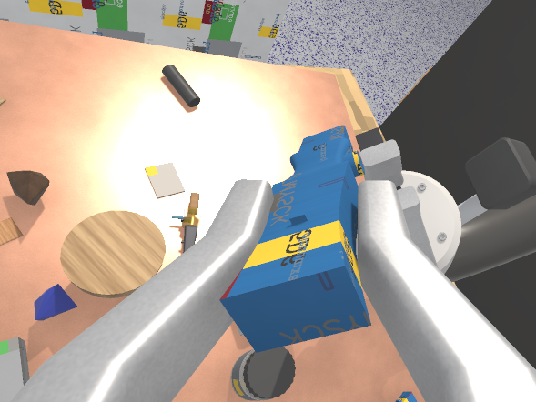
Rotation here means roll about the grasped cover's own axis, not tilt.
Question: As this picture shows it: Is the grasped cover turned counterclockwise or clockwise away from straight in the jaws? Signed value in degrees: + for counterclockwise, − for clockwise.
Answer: +20
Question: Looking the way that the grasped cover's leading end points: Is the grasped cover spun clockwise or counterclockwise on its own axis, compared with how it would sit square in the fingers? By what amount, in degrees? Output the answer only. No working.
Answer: counterclockwise, 20°
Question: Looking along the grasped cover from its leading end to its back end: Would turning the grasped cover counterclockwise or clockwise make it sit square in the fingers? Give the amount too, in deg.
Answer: counterclockwise, 20°
